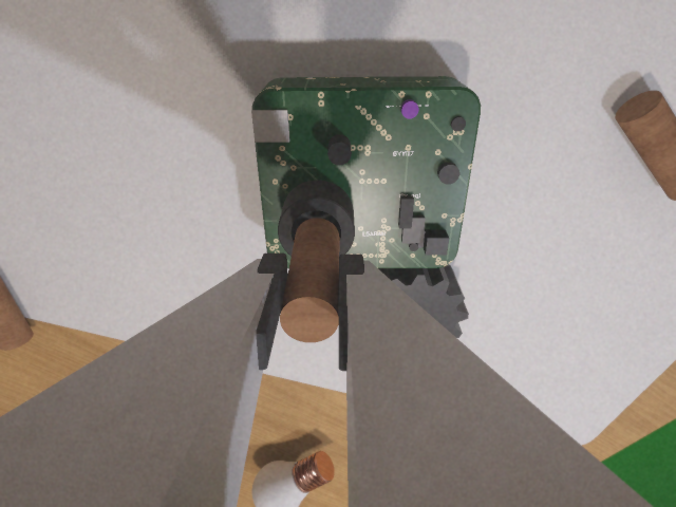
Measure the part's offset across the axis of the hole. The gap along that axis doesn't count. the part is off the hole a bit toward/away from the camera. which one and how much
away, 0.8 mm
